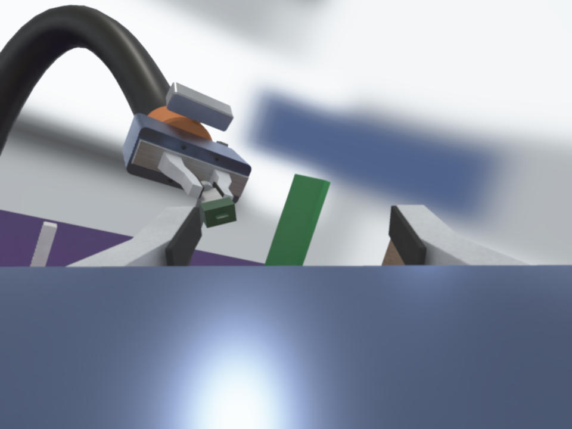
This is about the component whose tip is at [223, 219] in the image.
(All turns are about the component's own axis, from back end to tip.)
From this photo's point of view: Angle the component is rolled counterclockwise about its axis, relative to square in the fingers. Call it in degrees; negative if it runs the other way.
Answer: 30

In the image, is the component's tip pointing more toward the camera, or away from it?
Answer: toward

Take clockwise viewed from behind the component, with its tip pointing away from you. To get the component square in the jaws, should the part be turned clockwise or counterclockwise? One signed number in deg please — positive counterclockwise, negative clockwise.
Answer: 30

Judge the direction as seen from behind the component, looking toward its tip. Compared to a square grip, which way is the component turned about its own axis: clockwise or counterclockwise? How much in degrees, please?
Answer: clockwise, 30°
